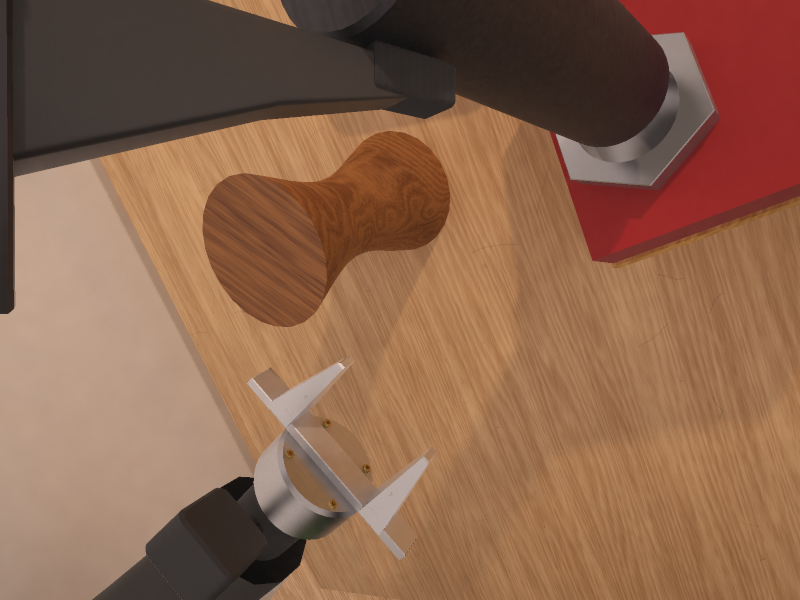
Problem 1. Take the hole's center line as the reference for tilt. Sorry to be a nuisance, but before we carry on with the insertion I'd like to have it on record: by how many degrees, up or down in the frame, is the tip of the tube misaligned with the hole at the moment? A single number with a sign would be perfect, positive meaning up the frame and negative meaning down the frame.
+3°
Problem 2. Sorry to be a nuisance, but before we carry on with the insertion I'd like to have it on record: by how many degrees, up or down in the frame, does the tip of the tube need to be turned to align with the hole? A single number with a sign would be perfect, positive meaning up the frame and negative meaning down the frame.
-3°
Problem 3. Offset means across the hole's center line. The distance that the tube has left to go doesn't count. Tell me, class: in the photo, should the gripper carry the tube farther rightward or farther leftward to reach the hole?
It should carry it farther leftward.
